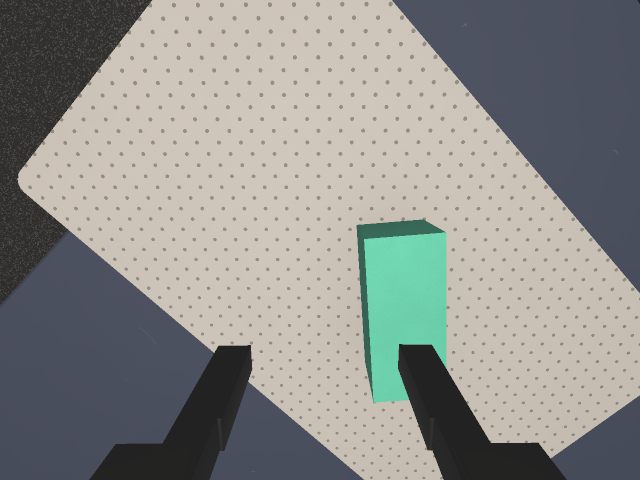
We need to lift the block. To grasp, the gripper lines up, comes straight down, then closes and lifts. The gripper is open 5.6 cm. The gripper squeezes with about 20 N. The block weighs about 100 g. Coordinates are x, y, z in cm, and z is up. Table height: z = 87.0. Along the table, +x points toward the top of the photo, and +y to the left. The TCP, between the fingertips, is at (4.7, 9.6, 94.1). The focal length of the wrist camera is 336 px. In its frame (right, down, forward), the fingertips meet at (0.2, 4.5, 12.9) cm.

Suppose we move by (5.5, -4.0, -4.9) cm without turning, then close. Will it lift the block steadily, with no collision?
No.

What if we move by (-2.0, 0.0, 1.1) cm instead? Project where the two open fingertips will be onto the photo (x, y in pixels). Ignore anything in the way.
(247, 422) and (402, 422)

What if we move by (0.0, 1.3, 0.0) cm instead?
(217, 356) and (363, 355)

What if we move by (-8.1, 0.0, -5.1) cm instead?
(276, 431) and (371, 431)
